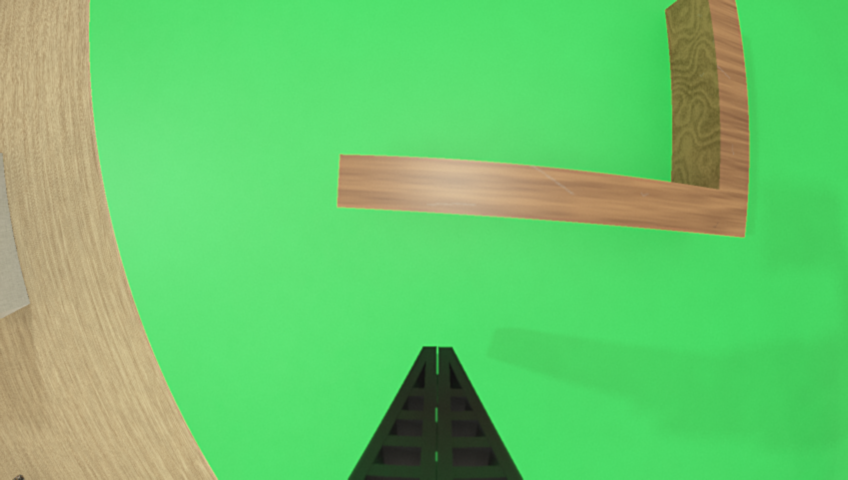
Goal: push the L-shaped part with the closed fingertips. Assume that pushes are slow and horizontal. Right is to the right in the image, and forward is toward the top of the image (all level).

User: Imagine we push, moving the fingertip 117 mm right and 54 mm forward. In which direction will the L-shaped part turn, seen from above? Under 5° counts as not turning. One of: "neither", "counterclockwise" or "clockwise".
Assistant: counterclockwise
